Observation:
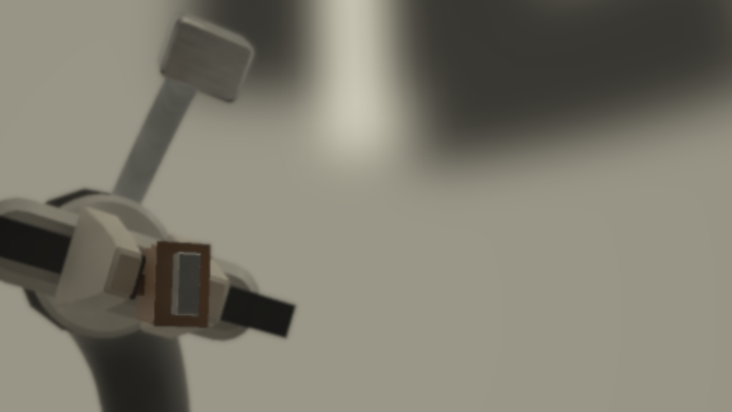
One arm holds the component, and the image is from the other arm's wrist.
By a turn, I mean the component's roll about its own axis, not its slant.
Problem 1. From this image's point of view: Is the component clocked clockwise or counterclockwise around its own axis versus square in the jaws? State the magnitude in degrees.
14° counterclockwise
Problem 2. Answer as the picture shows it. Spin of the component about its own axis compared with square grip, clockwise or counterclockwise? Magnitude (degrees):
14° counterclockwise
